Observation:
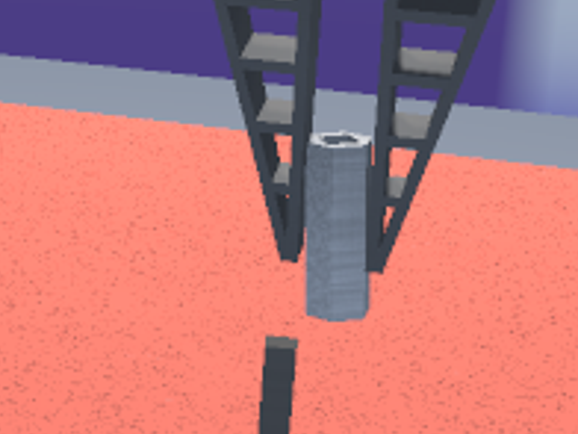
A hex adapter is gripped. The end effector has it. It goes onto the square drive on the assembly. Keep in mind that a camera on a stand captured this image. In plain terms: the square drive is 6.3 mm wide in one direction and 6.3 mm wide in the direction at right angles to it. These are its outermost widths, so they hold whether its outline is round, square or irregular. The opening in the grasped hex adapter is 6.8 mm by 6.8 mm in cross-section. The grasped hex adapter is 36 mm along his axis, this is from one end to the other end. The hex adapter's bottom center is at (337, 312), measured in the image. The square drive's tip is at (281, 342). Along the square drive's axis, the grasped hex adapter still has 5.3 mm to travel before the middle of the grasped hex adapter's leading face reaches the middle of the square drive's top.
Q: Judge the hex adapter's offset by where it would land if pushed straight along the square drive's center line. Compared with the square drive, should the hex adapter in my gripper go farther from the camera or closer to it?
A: It should go closer to the camera.

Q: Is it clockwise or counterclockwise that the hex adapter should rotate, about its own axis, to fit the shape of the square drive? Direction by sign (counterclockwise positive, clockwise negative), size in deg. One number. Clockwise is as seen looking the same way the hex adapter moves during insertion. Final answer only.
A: -20

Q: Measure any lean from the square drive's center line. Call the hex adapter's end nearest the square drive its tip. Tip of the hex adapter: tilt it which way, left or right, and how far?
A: 4° to the left

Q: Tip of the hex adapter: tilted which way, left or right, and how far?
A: 4° to the right

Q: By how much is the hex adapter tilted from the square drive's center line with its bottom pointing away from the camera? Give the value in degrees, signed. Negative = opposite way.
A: -2
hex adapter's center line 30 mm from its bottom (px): (338, 168)
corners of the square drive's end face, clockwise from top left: (265, 334), (297, 338), (297, 349), (264, 346)
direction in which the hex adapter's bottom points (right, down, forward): [0.04, 0.97, 0.23]
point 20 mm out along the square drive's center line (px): (289, 247)
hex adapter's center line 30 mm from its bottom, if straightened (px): (350, 170)
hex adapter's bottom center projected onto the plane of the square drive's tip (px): (335, 336)
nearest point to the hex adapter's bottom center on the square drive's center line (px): (283, 317)
